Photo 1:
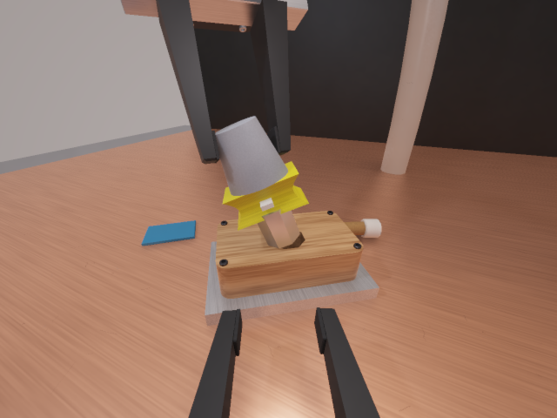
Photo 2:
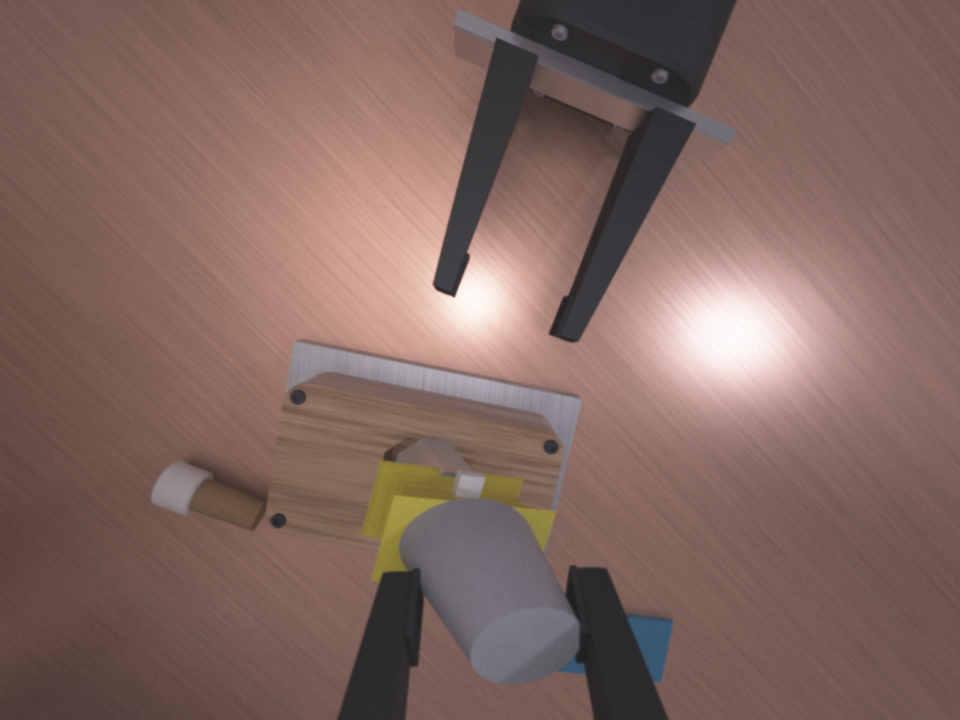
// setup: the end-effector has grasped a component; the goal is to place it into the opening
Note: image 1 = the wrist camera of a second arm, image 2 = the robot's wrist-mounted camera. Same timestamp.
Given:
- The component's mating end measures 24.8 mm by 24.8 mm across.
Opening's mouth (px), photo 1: (287, 237)
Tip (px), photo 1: (283, 236)
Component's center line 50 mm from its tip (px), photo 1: (257, 178)
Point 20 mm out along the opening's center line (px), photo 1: (288, 215)
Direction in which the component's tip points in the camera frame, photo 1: [0.36, 0.79, 0.49]
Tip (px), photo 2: (426, 469)
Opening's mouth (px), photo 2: (415, 472)
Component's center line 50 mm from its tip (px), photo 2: (472, 548)
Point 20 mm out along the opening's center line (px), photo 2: (408, 494)
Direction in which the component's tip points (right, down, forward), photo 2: [-0.35, -0.21, 0.91]
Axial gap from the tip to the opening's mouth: 4.4 mm
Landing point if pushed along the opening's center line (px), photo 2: (427, 465)
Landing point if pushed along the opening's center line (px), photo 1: (283, 240)
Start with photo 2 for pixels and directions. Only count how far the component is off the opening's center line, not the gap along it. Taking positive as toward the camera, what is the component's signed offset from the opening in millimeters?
+3.8 mm
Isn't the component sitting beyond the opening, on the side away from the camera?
No
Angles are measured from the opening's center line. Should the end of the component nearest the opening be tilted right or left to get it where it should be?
right
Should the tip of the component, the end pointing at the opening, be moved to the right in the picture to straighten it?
Yes
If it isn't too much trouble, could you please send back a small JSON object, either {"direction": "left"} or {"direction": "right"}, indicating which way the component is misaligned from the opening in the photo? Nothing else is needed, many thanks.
{"direction": "right"}
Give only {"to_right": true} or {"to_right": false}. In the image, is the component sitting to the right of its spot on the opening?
{"to_right": true}
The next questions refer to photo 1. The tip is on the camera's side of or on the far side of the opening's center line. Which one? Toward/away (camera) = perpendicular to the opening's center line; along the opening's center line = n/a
Camera's side
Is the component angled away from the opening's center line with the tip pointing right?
Yes
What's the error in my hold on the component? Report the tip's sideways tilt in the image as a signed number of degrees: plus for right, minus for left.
20°
